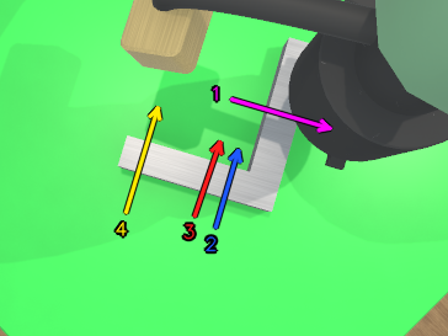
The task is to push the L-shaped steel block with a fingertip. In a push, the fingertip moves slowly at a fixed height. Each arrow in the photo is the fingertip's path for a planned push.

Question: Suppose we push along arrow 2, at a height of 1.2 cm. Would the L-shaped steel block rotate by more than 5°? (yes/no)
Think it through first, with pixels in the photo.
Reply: The push goes from [215, 227] to [238, 150].
In the photo, it goes mostly up.
The center of mass is at [238, 144].
The push's line passes through the center of mass.
Pushing up, through the center of mass, slides it with almost no turn.
Answer: no
